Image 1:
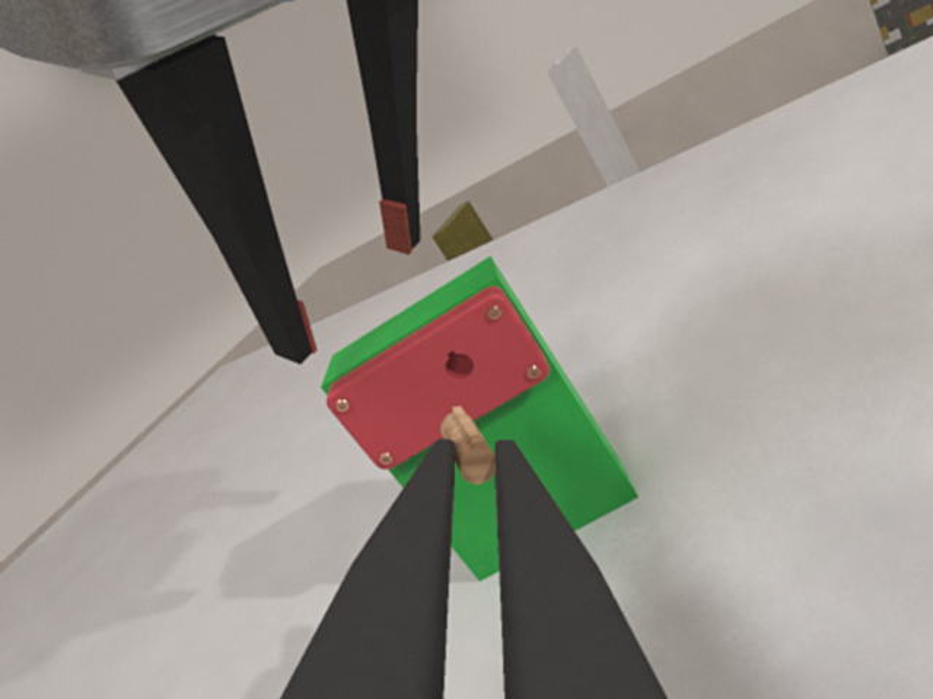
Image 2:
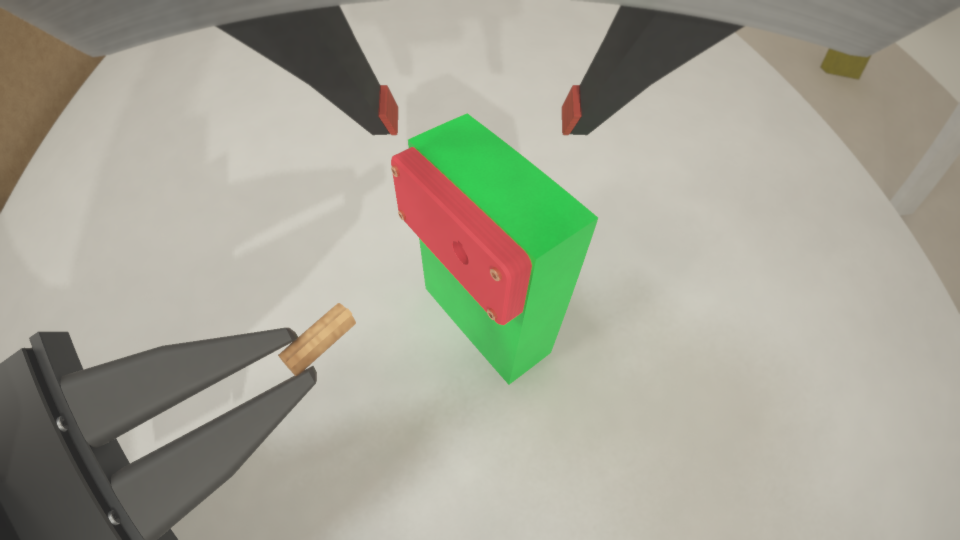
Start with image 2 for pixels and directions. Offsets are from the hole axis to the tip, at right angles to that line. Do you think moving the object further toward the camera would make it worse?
Yes
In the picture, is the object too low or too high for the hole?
It's too high in the picture.
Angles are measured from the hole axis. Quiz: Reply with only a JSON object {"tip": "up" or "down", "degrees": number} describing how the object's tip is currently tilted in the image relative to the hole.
{"tip": "up", "degrees": 9}
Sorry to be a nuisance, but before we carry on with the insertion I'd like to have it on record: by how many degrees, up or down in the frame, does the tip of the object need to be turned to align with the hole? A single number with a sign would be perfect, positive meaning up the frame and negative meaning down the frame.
-9°
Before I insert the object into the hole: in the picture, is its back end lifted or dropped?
Dropped
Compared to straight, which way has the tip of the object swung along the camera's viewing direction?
Away from the camera
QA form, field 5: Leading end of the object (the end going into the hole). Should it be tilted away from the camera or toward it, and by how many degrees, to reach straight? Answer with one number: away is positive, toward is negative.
-9°
